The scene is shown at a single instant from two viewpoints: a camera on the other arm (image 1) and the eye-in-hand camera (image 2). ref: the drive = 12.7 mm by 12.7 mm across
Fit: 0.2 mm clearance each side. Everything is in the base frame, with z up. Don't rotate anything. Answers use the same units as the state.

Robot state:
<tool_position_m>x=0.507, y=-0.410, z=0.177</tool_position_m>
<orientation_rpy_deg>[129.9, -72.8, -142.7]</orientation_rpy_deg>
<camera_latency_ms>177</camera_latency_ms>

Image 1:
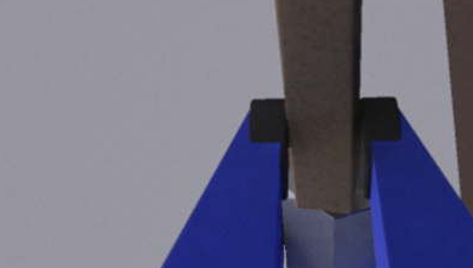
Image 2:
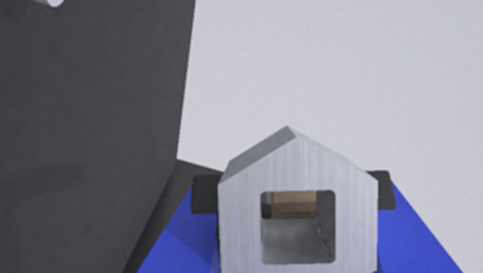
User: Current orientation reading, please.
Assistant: [129.9, -72.8, -142.7]
